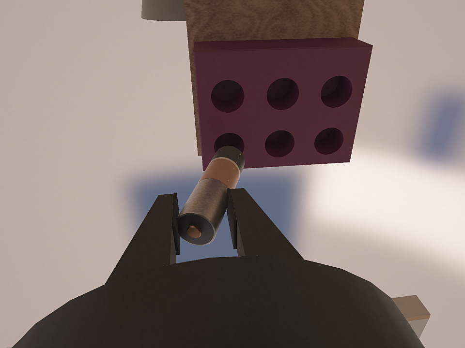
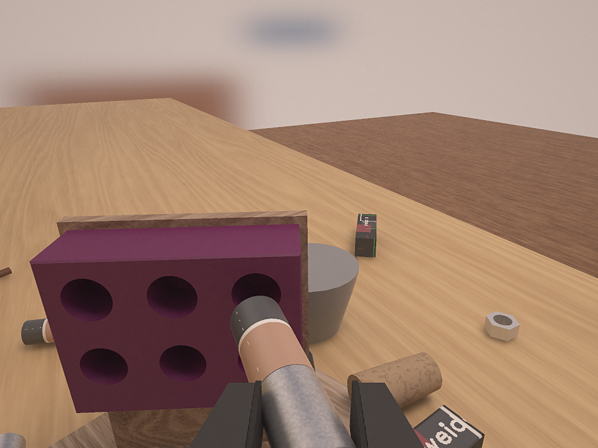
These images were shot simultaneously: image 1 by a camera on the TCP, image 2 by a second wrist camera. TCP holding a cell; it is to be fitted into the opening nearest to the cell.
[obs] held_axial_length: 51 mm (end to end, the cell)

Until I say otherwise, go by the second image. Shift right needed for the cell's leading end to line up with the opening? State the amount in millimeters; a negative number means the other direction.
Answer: -0.6
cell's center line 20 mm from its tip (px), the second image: (276, 365)
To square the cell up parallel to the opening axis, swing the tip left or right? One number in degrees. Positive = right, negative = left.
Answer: +17.7
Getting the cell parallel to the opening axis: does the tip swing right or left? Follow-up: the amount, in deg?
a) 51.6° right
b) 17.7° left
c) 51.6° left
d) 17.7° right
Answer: d
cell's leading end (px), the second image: (255, 317)
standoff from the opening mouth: 12.2 mm
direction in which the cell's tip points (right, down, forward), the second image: [-0.35, -0.37, 0.86]
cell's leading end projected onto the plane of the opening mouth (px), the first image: (228, 147)
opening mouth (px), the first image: (229, 146)
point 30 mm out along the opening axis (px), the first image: (234, 179)
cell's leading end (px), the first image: (229, 159)
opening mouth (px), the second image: (256, 294)
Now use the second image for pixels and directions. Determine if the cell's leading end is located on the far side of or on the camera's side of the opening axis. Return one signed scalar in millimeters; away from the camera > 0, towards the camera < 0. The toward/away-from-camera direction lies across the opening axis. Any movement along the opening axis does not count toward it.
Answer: -0.5
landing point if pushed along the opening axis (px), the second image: (258, 293)
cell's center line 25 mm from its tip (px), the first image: (215, 189)
